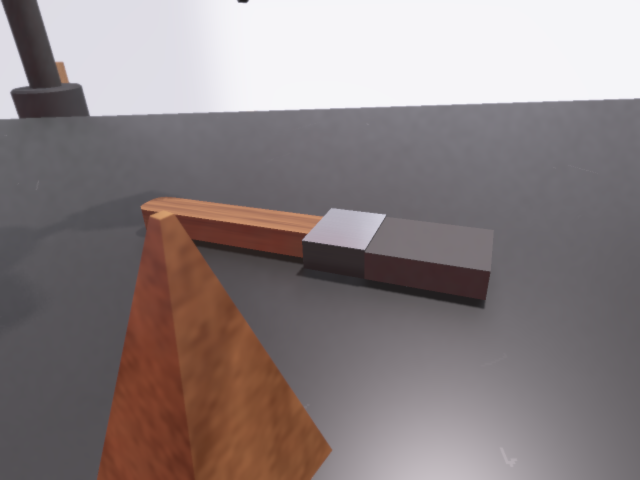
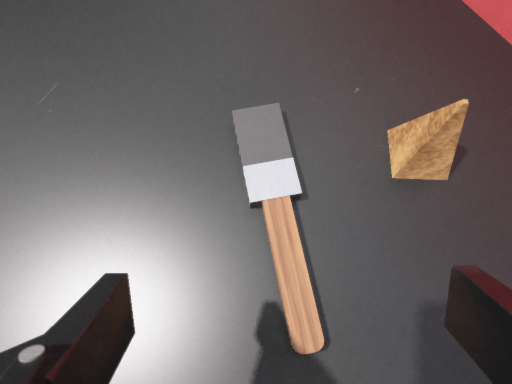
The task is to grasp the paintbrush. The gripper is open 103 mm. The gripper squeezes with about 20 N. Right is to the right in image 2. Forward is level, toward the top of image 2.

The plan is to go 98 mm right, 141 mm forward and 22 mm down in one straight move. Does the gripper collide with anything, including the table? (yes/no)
no
